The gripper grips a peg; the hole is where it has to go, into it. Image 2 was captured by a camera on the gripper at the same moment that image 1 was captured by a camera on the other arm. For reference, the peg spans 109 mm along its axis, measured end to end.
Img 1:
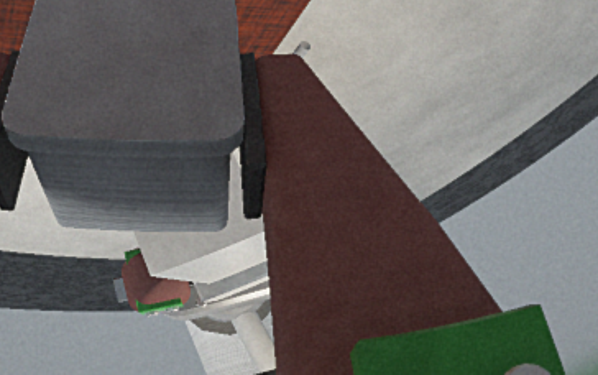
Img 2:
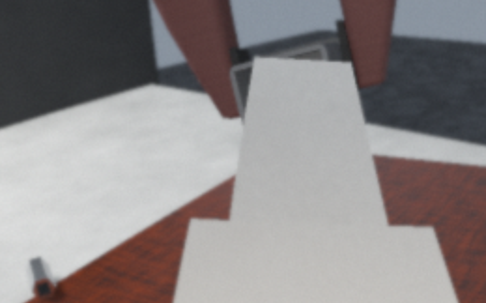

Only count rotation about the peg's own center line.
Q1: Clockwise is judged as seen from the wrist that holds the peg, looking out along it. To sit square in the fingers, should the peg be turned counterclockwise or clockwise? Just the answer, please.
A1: counterclockwise
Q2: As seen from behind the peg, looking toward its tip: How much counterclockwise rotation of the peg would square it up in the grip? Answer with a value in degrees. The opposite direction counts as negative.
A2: 7
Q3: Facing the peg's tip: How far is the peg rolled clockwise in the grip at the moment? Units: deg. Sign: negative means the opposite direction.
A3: -7
